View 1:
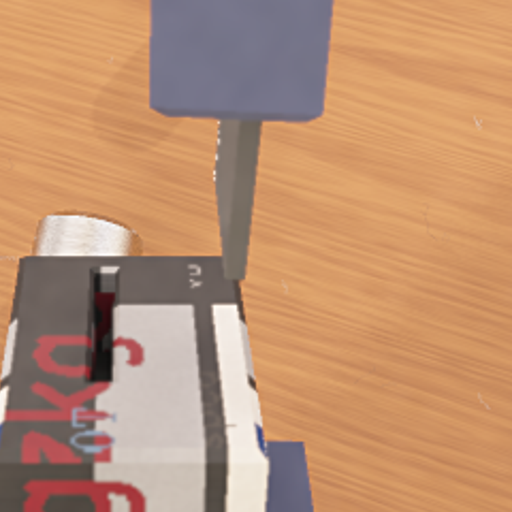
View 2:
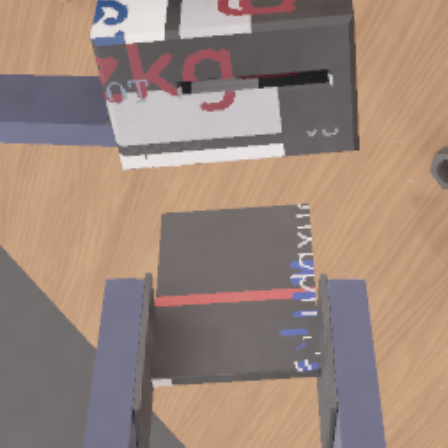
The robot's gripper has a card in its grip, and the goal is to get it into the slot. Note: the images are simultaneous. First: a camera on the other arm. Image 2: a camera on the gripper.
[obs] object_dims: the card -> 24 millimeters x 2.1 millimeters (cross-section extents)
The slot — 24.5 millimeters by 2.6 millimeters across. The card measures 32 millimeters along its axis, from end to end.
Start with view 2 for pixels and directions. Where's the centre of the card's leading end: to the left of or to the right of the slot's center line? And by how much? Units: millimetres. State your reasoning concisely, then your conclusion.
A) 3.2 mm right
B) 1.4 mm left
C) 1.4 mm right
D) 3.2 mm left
Leading end at (235, 211), slot at (254, 84)
Gap along the axis ≈ 15.3 mm
Pushed straight in, it lands at (236, 150)
Its miss has a component of 19.1 px left
Scale that way ≈ 5.89 px/mm
Offset = 19.1 / 5.89 = 3.2 mm
Answer: D
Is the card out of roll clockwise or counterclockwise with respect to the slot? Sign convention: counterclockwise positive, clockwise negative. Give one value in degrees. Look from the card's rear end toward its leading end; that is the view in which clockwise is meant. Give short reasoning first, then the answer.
Across its leading end, its midline runs from (162, 216) to (309, 206)
Matched to the slot, that would run from (162, 217) to (309, 206)
So it's rolled about 1° clockwise
Answer: -1
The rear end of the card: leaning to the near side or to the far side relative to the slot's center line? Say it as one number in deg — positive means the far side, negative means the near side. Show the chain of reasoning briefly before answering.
If it were straight, the card would be seen about 44° from end-on
It's seen about 47° from end-on
Its rear end leans 47 - 44 = 3° to the far side, so its leading end points to the near side
Answer: 3
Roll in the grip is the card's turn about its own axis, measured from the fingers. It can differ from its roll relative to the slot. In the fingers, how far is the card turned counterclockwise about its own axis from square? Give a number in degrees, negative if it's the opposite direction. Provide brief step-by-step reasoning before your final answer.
Across its leading end, its midline runs from (162, 216) to (309, 206)
Square in the fingers, that would run from (162, 211) to (309, 211)
So it's rolled about 6° counterclockwise
Answer: 6
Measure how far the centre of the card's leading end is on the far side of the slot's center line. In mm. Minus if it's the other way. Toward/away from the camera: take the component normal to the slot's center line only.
14.3
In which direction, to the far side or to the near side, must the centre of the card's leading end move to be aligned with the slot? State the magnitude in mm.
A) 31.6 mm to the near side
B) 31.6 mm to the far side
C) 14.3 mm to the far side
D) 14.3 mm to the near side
D
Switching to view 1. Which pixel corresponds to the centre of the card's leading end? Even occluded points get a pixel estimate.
(228, 225)
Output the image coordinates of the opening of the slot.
(103, 320)
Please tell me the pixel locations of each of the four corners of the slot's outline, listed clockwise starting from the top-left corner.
(94, 269), (115, 269), (113, 380), (89, 380)
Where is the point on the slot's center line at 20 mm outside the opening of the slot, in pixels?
(101, 168)
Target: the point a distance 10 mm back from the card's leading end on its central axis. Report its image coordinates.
(236, 141)
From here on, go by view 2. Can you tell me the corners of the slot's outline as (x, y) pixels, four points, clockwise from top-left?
(179, 84), (328, 71), (329, 84), (182, 97)
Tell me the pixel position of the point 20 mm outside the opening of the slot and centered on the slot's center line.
(256, 165)
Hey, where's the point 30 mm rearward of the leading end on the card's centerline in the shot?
(235, 366)
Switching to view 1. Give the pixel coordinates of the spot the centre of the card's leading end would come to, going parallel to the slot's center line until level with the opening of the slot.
(222, 342)
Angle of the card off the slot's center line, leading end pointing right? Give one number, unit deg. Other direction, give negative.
-2
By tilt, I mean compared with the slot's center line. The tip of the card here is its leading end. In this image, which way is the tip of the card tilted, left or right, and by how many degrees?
Left, 2 degrees
